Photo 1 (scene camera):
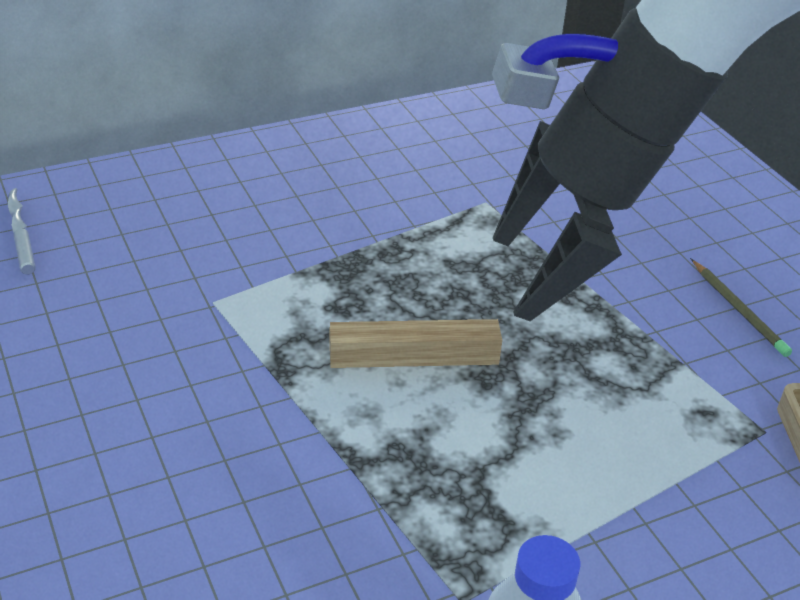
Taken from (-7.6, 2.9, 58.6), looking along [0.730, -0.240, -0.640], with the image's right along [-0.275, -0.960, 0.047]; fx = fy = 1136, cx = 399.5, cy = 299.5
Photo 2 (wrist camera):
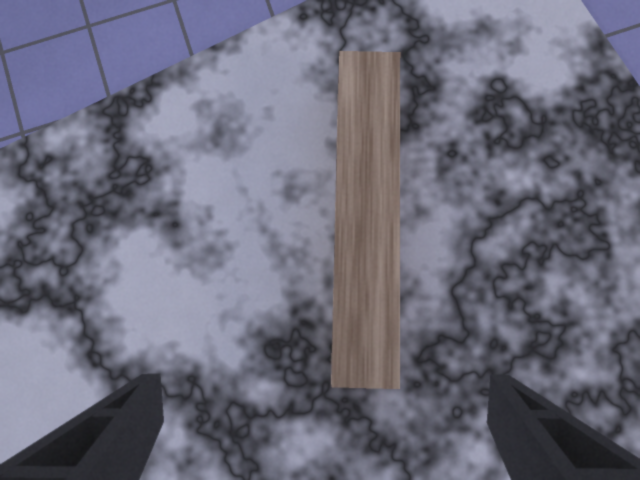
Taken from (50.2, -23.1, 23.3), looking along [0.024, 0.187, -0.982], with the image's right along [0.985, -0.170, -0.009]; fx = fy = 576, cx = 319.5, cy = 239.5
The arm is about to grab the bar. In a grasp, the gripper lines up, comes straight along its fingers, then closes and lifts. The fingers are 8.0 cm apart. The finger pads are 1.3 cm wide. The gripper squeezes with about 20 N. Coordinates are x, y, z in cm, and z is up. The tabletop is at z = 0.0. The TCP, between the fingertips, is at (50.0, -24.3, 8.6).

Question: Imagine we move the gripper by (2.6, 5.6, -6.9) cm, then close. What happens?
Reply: It's held firmly, and lifts cleanly.

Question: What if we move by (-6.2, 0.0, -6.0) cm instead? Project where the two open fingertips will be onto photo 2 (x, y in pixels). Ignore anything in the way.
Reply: (32, 415) and (264, 415)

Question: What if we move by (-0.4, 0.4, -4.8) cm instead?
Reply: (190, 376) and (434, 376)
